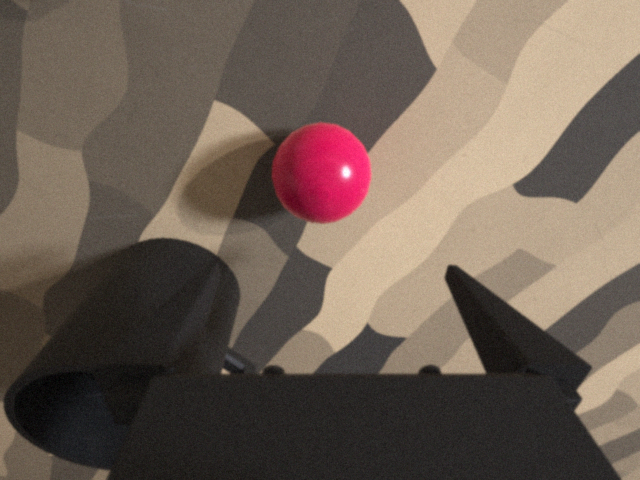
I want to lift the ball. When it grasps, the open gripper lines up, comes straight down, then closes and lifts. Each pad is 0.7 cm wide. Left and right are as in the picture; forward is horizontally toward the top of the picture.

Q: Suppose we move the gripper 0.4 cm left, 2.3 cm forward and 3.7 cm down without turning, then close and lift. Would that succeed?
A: Yes

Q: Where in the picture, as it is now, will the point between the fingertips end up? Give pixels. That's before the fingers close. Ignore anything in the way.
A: (321, 174)
